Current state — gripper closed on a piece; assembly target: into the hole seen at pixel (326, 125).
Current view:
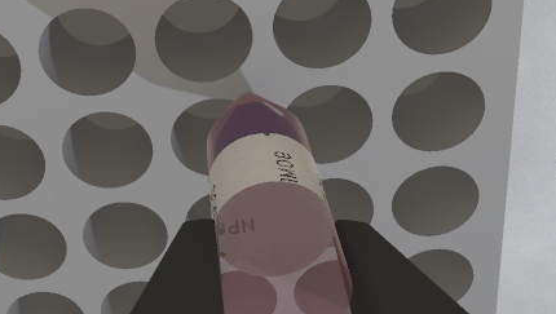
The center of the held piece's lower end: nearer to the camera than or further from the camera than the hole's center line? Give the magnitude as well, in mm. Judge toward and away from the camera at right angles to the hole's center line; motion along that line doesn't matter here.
10 mm nearer
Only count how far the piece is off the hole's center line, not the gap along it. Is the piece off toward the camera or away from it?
toward
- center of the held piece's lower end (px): (247, 101)
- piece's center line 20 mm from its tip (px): (260, 164)
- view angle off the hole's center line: 33°
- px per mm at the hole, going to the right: 5.5
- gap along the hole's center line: 1 mm
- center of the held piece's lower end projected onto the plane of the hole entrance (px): (247, 98)
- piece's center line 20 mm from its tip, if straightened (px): (260, 164)
